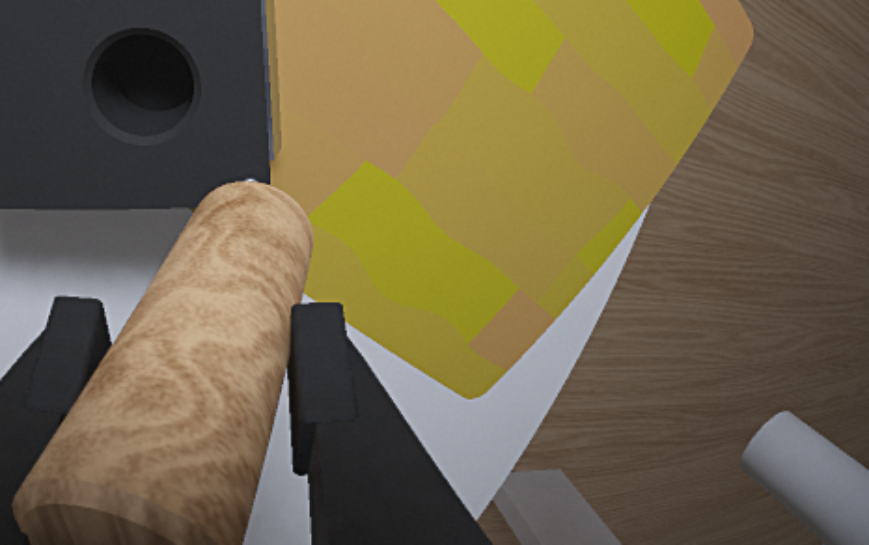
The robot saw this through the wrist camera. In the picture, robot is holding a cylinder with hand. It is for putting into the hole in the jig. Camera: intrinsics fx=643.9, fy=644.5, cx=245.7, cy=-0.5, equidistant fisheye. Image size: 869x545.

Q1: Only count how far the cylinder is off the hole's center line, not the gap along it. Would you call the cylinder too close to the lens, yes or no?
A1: No

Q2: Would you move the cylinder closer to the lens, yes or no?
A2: Yes

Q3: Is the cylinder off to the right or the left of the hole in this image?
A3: The right

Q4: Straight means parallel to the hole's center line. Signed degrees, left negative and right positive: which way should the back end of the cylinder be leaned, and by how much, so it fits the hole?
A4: +10°

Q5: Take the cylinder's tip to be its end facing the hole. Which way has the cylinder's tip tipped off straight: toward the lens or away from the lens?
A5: Toward the lens, by 7°.

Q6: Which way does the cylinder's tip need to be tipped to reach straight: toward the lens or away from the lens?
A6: Away from the lens, by 7°.

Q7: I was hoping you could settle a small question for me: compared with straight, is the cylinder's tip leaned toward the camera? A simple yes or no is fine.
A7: Yes
